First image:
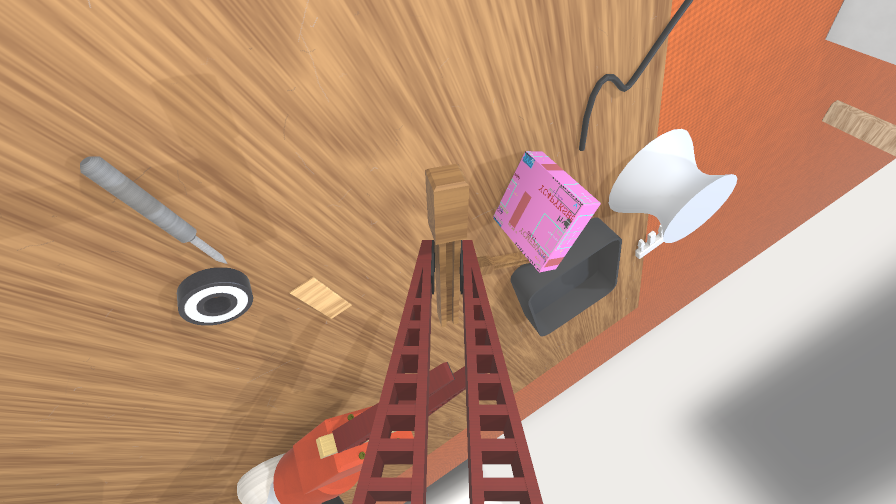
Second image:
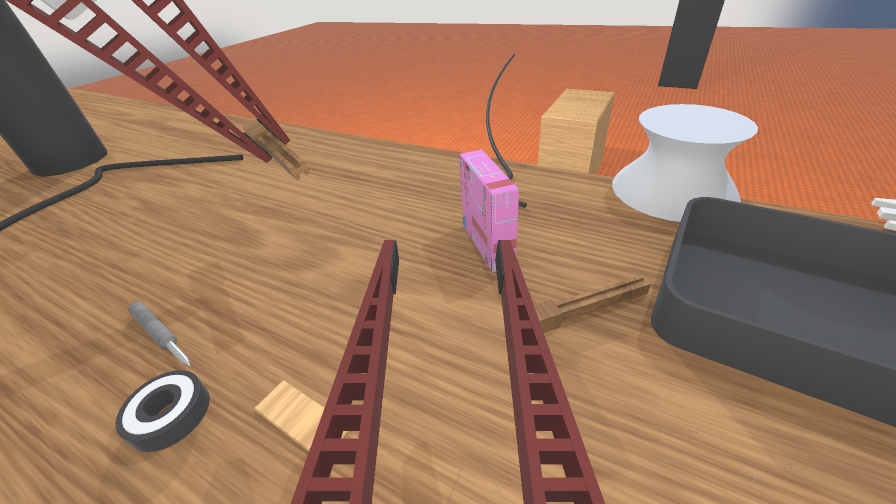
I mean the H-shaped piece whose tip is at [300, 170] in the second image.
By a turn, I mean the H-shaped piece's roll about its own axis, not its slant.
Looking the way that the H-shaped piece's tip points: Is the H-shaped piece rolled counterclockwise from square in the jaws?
Yes
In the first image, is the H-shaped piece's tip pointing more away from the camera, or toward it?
Away
